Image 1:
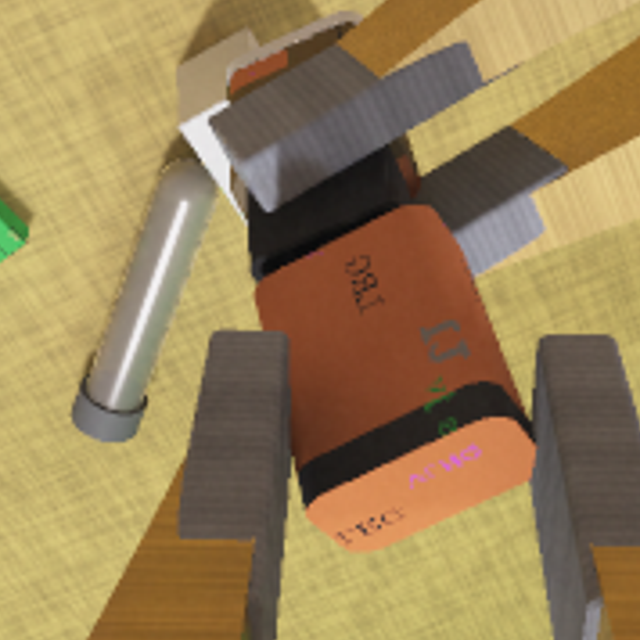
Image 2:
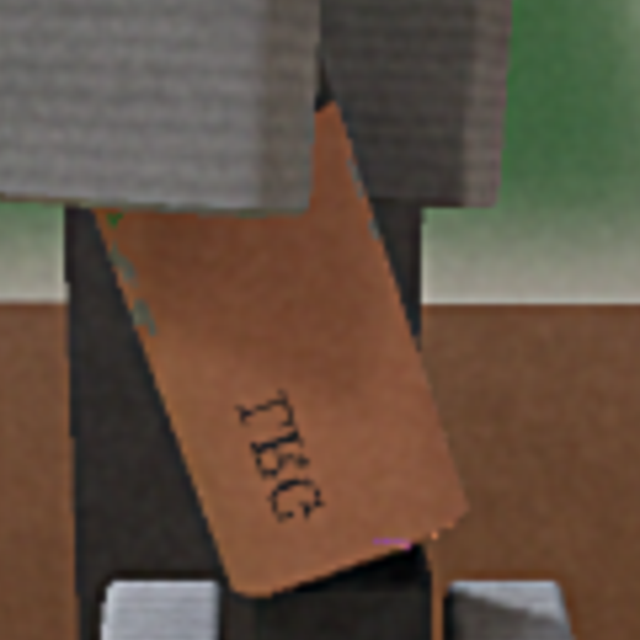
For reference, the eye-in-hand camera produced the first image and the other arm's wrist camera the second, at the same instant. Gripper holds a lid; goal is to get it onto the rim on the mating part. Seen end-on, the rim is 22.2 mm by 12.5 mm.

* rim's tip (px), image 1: (340, 266)
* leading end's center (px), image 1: (359, 274)
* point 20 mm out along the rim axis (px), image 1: (354, 352)
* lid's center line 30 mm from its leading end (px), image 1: (419, 463)
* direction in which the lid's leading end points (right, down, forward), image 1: [-0.23, -0.72, 0.65]
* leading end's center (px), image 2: (332, 511)
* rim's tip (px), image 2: (337, 540)
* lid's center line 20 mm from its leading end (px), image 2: (241, 250)
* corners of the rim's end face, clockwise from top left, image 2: (254, 497), (411, 497), (435, 590), (252, 590)
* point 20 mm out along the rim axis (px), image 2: (340, 271)
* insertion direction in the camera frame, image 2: [0.00, 0.96, 0.28]
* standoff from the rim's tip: 3 mm
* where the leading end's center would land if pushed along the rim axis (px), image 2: (332, 550)
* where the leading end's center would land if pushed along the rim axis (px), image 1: (357, 262)
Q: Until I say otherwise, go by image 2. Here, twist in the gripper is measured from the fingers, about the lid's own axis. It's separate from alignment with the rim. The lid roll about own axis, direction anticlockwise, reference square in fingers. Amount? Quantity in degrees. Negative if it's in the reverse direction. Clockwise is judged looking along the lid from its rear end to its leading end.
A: 26
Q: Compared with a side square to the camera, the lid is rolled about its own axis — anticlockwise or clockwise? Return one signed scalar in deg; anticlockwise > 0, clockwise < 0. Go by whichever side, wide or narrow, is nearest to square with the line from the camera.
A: 2
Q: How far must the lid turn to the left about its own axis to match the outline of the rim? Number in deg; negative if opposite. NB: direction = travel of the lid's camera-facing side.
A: 6
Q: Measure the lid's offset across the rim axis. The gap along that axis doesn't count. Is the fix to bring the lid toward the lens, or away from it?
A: Away from the lens, 2 mm.
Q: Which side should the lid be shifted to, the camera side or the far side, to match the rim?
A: The far side, 2 mm.
